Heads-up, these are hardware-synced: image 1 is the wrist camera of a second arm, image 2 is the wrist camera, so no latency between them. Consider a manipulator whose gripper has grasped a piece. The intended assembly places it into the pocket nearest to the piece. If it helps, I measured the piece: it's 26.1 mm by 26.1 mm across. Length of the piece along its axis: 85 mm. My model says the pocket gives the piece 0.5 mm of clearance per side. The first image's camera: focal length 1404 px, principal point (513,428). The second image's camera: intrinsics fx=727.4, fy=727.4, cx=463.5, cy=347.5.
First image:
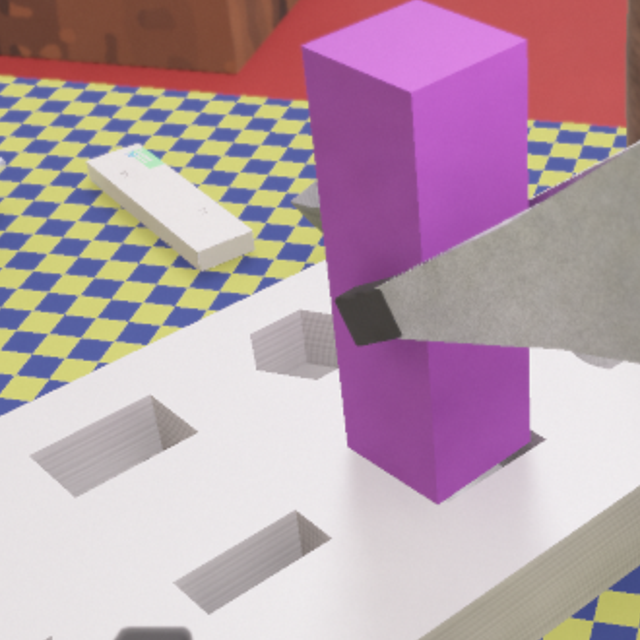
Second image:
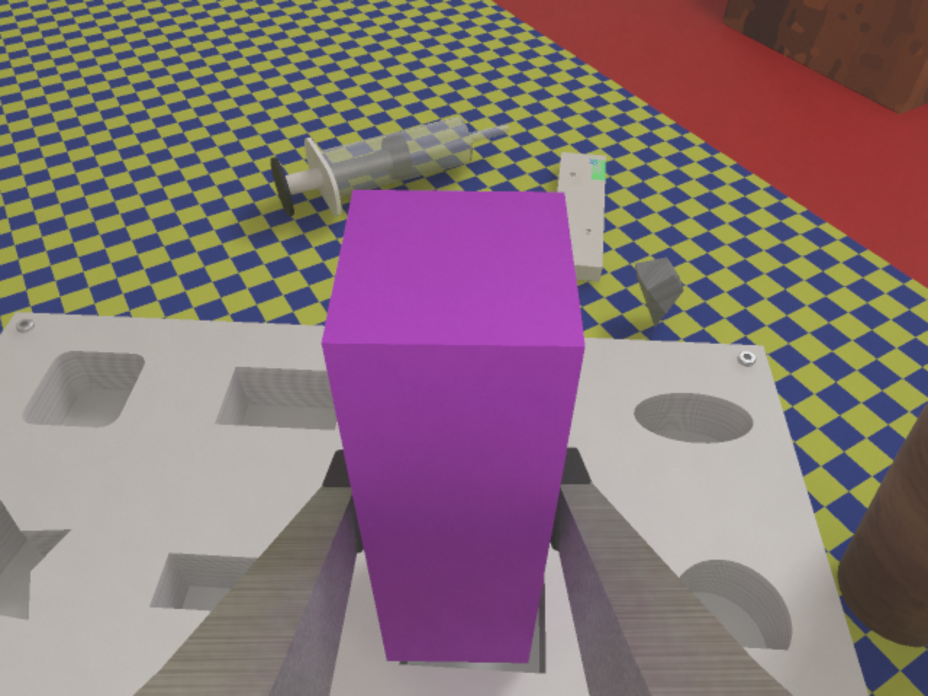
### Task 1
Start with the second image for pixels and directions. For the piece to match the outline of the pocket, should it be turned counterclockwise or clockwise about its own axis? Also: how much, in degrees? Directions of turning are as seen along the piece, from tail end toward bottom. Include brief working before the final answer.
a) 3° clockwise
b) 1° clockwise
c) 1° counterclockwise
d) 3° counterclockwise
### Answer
Across its bottom, its midline runs from (392,592) to (525,595)
Matched to the pocket, that would run from (392,590) to (525,597)
So it's rolled about 3° counterclockwise
Final answer: a
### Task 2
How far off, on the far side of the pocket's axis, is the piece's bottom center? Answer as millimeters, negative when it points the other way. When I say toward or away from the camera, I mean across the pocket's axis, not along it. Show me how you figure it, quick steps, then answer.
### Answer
The second image: bottom at (458,594), pocket at (476,598)
The first image: bottom at (438,444), pocket at (452,439)
Let g be the gap along the axis, d the offset away from the second image's camera, and s the offset to the right in the second image
s ≈ -3.4 mm
In the second image it looks 0.6 mm out along the axis: 0.41 g + 0.91 d + 0.02 s = 0.6
In the first image it looks -0.8 mm out along the axis: 0.78 g + 0.46 d + 0.43 s = -0.8
Solving: g = 0.6 mm, d = 0.5 mm
Final answer: 0.5
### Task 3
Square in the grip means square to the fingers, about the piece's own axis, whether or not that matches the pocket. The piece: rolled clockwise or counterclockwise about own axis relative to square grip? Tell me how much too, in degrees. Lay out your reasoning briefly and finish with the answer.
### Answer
Across its bottom, its midline runs from (392,592) to (525,595)
Square in the fingers, that would run from (392,594) to (525,593)
So it's rolled about 2° clockwise
Final answer: clockwise, 2°
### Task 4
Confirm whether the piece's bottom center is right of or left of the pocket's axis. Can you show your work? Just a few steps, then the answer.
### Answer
Bottom at (458,594), pocket at (476,598)
Gap along the axis ≈ 0.5 mm
Pushed straight in, it lands at (459,595)
Its miss has a component of 17.1 px left
Scale that way ≈ 5.09 px/mm
Offset = 17.1 / 5.09 = 3.4 mm
Final answer: left
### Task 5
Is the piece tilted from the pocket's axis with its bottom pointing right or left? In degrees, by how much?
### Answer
0°
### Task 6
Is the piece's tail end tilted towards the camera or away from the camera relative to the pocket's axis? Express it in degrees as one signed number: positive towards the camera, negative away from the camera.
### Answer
0
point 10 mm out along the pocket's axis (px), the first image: (450,400)
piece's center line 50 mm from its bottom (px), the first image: (425,229)
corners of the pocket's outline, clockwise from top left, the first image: (358,439), (457,383), (547,439), (447,502)
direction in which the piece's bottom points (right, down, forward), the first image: [0.01, 0.78, 0.63]
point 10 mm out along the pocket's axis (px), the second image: (476,574)
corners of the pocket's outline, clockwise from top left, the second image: (414,532), (544,539), (546,673), (399,664)
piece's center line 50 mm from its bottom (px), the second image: (457,444)
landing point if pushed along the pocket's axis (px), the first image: (439,446)
